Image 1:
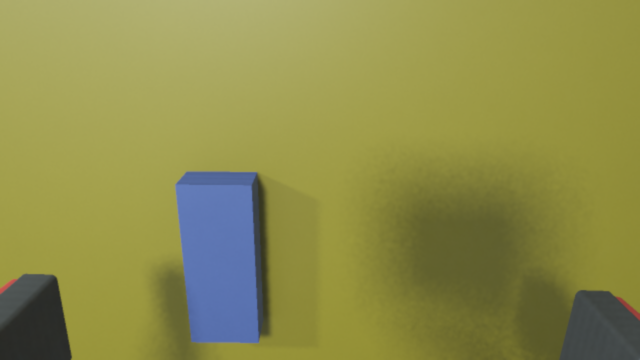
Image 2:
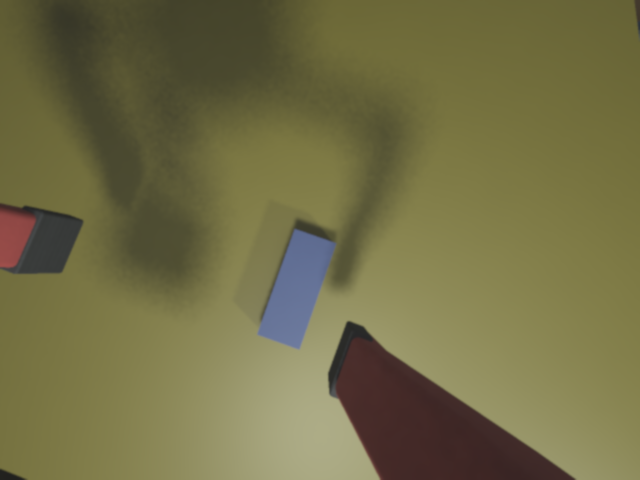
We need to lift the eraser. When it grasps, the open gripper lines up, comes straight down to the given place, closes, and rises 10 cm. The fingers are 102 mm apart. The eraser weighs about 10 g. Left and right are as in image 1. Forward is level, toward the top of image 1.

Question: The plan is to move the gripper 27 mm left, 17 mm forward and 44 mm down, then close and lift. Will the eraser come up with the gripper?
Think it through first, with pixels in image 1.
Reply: Open fingertips: [40, 169] and [401, 180]
Their height above the table: 7 mm
Way in: clear.
The fingers overlap it by 4 mm from their tips.
Width at the pads: 20 mm
Once gripped, the pads press on it head-on.
Weight: about 10 g
Center of mass: [223, 259], 24 mm horizontally from the middle of where it's gripped
The pads can hold that.
Answer: Yes
